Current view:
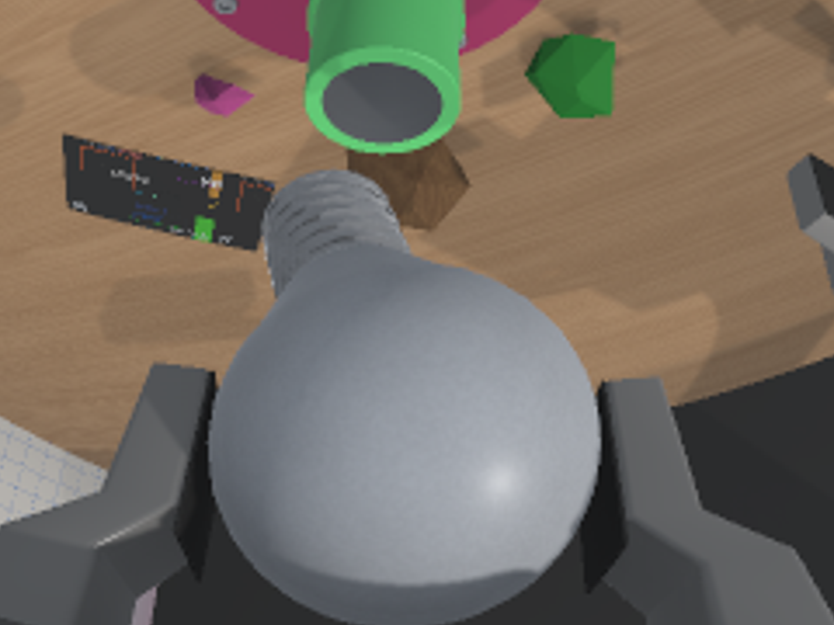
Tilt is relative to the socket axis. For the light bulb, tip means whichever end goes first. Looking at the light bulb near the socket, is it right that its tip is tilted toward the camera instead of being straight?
No
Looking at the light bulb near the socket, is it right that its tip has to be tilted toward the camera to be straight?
Yes
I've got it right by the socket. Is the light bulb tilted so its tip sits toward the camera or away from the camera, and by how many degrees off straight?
Tip away from the camera, 22°
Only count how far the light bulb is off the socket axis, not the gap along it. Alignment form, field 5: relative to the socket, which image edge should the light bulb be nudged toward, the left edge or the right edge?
Right edge
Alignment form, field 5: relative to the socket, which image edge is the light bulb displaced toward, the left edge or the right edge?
Left edge
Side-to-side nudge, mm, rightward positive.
9.9 mm
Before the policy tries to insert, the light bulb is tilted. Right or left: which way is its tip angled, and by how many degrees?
Left, 15 degrees
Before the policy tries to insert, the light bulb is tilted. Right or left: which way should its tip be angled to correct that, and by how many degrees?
Right, 15 degrees
